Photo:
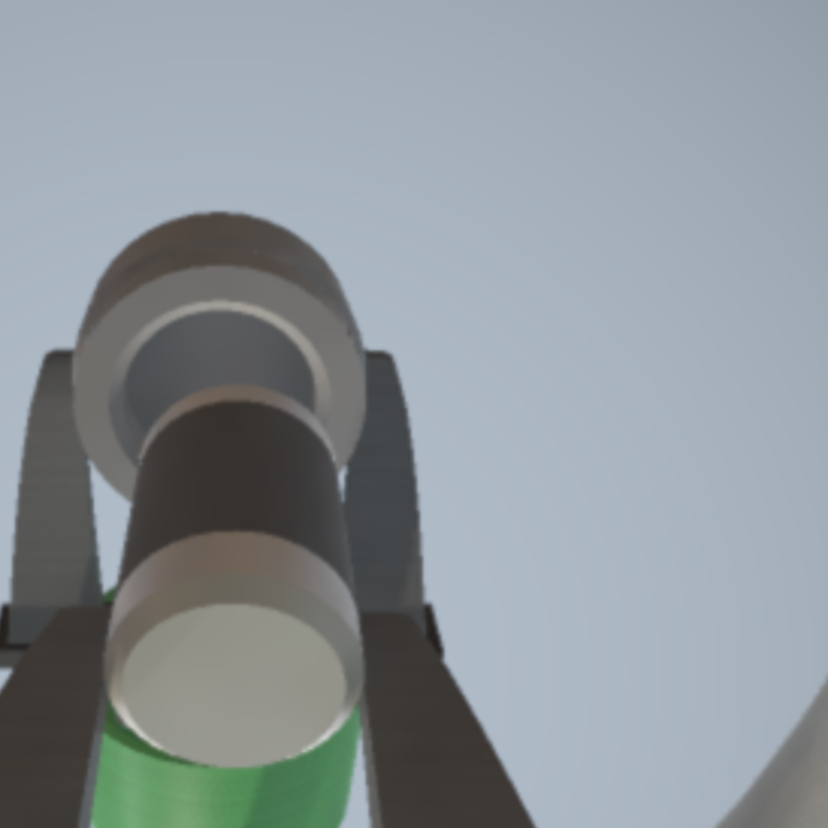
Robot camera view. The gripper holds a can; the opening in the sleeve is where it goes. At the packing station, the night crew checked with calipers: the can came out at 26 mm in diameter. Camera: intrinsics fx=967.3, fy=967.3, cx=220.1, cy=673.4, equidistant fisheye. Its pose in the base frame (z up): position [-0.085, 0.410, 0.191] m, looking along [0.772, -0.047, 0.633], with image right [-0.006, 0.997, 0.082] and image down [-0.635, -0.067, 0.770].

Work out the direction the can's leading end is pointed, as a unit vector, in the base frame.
[1.00, 0.03, -0.05]

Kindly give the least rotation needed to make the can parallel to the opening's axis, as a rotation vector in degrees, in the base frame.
[0, -2, -2]

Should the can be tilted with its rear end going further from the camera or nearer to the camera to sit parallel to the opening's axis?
Nearer

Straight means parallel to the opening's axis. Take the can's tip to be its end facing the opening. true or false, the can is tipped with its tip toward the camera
true

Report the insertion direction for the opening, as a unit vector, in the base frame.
[1.00, 0.00, -0.01]

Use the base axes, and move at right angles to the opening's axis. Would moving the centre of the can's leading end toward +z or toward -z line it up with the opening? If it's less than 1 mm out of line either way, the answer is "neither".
neither

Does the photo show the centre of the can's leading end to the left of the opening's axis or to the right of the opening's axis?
Right

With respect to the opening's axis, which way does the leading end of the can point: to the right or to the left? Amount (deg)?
Right, 2°

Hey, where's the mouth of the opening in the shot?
[219, 405]

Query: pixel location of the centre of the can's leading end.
[238, 465]

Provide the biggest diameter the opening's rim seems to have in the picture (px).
195 px

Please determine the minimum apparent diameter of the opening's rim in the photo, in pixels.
175 px

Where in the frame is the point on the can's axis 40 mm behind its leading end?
[234, 664]

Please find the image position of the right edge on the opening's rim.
[317, 403]

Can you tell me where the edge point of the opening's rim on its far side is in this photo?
[222, 490]

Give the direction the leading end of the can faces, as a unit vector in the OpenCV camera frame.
[0.02, -0.67, 0.74]

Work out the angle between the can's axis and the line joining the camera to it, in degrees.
30°

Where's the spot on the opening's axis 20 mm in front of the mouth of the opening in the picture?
[220, 467]

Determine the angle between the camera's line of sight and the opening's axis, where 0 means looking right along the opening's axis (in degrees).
24°

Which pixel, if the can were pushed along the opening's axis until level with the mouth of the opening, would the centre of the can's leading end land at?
[235, 408]

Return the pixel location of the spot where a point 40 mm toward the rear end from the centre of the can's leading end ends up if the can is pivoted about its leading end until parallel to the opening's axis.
[246, 653]
